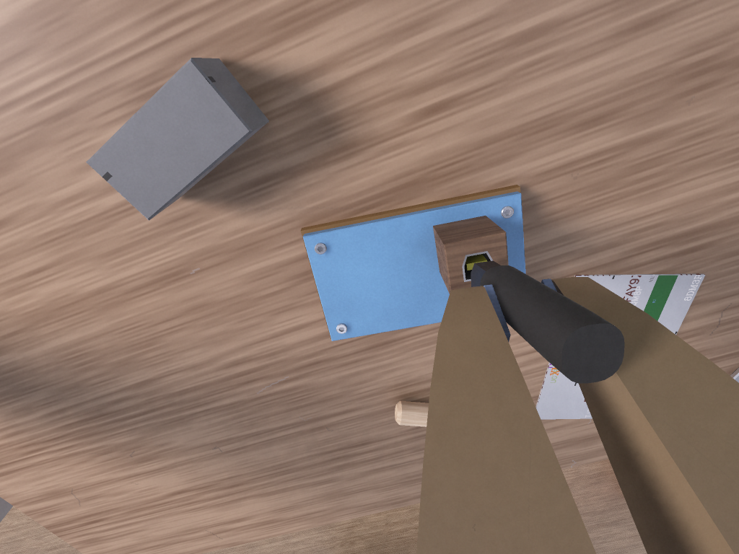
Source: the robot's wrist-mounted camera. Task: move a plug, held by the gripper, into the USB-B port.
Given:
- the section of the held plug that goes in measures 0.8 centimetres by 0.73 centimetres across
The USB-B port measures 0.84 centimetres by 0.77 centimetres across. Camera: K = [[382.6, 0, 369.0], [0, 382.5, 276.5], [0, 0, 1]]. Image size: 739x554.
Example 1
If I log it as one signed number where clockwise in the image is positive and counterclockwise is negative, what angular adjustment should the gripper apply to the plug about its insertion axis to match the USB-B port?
-5.2°
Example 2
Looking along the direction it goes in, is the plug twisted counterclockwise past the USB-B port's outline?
No.
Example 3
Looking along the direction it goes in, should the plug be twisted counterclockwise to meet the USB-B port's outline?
Yes.
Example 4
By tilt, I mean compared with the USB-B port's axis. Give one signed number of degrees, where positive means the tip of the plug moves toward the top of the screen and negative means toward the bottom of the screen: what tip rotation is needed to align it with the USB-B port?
6.5
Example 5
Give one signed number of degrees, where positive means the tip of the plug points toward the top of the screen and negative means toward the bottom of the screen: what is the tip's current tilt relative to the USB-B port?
-6.5
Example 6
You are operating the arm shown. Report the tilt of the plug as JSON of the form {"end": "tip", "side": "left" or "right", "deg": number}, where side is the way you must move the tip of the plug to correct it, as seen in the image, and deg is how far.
{"end": "tip", "side": "right", "deg": 3.9}
